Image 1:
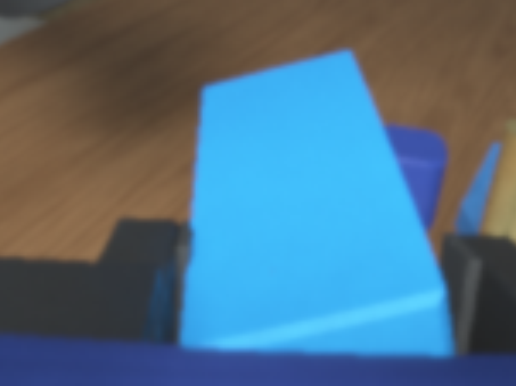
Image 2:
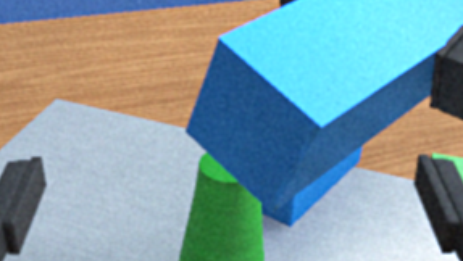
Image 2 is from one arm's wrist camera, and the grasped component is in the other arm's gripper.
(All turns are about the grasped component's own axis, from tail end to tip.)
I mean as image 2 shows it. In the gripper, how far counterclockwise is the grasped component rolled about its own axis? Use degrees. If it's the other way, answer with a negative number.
-19

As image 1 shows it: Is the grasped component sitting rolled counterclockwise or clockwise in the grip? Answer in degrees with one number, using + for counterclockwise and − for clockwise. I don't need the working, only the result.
19

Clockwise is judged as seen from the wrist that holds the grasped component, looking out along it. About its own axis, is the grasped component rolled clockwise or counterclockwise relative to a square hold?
Counterclockwise

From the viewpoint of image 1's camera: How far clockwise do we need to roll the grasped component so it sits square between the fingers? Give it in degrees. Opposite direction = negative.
19
